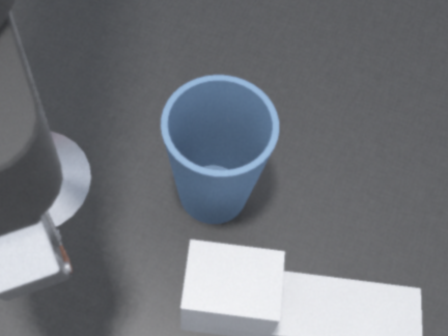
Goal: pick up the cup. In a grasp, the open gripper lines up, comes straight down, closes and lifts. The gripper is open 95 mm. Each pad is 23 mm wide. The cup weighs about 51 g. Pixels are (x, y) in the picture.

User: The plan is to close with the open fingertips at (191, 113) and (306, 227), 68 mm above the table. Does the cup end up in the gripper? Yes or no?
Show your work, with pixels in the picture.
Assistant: Way in: a finger hits the cup at (206, 81).
Answer: No
